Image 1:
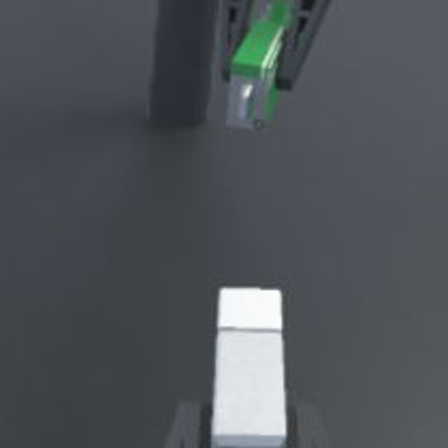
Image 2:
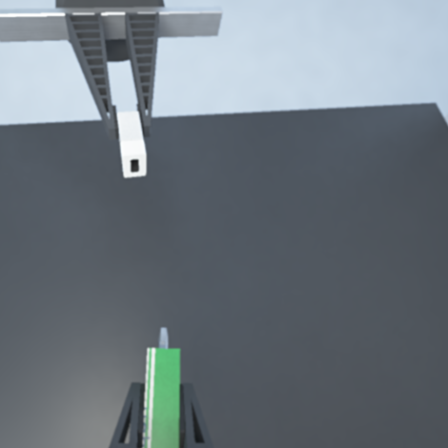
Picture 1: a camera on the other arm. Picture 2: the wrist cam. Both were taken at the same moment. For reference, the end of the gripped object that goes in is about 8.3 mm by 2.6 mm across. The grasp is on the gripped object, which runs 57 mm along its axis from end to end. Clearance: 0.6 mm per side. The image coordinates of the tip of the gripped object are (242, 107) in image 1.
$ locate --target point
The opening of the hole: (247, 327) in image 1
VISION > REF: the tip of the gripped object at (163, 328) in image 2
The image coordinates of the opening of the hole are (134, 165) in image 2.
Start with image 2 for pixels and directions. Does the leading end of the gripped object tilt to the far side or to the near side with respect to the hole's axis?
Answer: Near side
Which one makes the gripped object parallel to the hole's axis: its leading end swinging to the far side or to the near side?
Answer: Far side
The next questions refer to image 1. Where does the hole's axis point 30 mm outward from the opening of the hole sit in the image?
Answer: (248, 199)
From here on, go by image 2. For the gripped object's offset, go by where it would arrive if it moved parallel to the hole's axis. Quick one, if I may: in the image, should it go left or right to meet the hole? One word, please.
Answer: left
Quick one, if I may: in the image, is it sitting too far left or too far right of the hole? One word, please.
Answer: right
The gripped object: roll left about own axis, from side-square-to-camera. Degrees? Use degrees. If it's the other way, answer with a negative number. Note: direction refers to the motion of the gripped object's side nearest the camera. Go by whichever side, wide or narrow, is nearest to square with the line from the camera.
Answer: -2
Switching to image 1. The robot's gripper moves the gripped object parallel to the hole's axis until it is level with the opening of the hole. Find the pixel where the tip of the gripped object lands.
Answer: (237, 332)
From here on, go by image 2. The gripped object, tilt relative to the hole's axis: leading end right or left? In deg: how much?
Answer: Right, 12°
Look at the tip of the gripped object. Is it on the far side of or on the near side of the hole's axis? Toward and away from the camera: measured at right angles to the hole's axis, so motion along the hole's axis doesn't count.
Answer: Far side
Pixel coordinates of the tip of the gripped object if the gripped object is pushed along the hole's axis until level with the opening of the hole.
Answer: (138, 167)
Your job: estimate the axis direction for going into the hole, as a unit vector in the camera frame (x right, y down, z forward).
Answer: [-0.19, -0.84, 0.52]
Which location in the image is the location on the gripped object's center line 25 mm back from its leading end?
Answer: (160, 423)
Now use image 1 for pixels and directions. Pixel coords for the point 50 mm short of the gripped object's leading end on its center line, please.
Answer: (277, 35)
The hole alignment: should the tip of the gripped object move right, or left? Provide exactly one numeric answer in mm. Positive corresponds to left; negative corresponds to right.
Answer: -1.5
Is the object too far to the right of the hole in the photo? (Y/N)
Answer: N
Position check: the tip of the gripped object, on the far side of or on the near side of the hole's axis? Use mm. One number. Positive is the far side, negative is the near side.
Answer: 0.9
